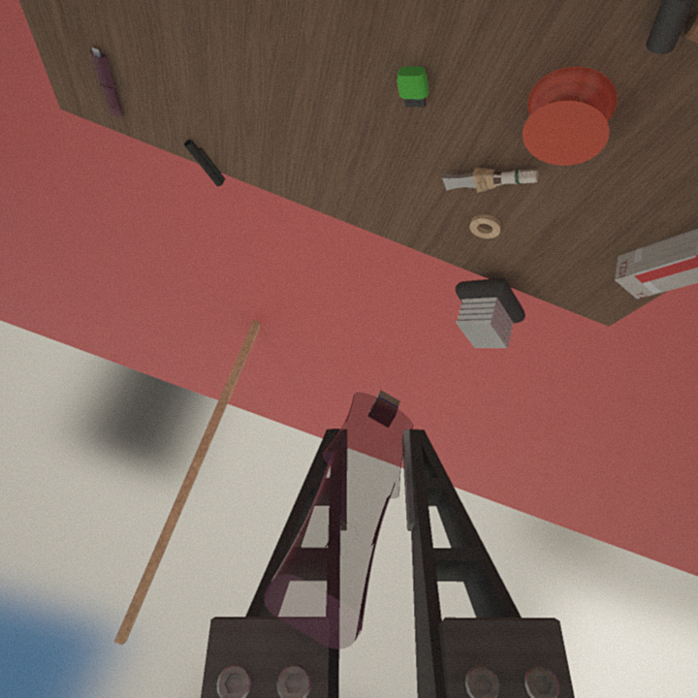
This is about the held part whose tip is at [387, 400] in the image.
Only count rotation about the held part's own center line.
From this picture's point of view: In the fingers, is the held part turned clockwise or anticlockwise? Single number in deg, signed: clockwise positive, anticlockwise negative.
27
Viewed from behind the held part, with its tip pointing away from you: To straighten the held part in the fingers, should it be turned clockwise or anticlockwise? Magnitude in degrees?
Anticlockwise, 27°
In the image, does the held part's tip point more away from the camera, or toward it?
Away
